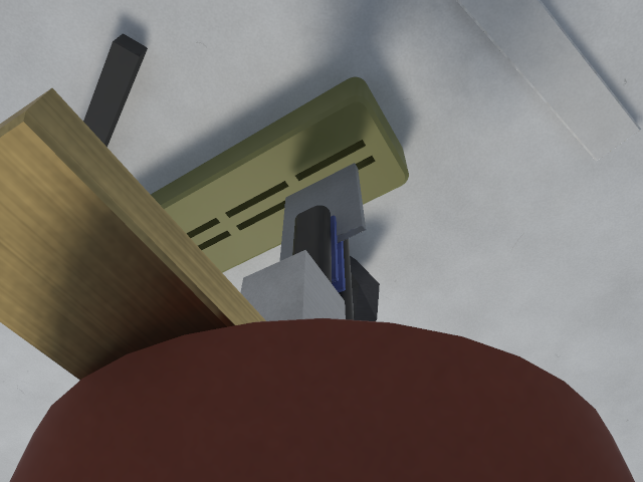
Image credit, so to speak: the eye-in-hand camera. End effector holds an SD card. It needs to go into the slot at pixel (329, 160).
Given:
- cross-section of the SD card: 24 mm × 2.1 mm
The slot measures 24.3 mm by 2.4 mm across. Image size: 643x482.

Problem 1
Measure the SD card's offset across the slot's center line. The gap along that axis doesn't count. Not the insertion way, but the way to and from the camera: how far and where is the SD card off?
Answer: 3.7 mm too far from the camera

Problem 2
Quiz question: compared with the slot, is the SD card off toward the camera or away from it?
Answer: Away from it

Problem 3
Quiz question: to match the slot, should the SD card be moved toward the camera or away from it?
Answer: Toward it

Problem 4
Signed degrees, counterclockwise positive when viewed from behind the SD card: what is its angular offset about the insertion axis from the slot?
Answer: -2

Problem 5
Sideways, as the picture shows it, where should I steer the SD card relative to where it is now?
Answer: Further right

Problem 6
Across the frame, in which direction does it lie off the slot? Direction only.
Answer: left

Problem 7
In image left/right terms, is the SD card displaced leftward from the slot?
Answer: Yes
